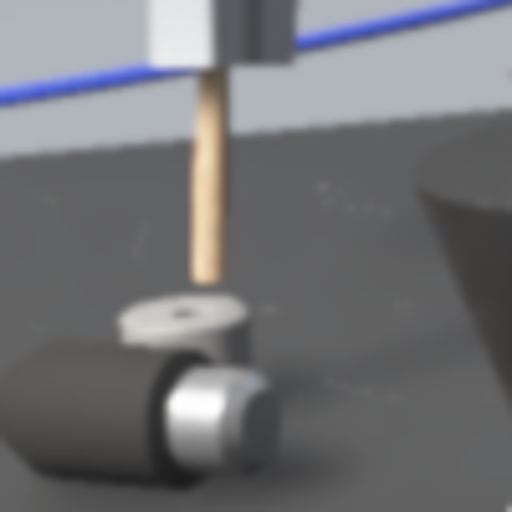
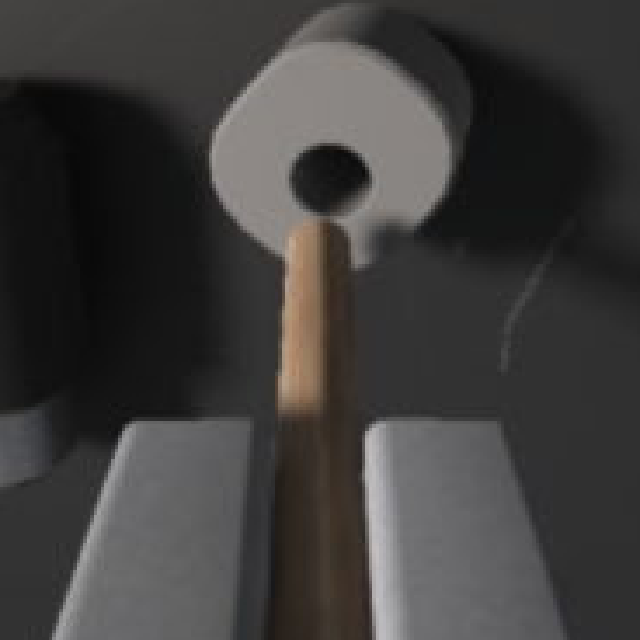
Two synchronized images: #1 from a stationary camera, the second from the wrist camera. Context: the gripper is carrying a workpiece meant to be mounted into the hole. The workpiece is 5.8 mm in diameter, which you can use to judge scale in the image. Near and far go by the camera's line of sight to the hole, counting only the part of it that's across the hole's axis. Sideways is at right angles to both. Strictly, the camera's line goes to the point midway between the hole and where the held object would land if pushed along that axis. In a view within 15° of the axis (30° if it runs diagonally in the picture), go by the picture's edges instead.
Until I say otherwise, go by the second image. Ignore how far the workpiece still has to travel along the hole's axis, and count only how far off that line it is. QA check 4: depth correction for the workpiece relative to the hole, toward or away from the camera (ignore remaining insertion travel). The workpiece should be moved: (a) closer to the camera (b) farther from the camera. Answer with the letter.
a
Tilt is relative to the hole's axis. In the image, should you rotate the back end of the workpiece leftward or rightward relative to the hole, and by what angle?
Leftward, 10°
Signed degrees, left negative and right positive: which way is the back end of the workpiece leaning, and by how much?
+10°
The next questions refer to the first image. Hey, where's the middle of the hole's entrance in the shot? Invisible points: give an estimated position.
(194, 312)
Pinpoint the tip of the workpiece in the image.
(210, 279)
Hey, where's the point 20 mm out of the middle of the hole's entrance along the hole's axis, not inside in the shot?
(182, 196)
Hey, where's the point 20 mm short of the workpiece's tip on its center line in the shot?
(212, 160)
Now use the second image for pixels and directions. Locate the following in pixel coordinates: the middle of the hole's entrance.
(331, 182)
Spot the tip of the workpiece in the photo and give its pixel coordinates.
(319, 247)
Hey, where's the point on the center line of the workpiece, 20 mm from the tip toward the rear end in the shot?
(319, 357)
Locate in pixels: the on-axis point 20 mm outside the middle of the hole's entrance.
(286, 272)
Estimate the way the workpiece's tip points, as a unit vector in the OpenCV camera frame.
[0.00, -0.67, 0.75]
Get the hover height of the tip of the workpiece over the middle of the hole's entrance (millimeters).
5.9
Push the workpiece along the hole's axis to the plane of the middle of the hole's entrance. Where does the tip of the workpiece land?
(331, 222)
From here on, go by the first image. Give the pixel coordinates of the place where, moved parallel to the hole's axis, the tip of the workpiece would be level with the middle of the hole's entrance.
(214, 313)
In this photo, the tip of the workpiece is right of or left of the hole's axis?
Right
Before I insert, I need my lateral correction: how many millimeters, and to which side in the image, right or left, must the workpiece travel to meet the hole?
3.4 mm, left
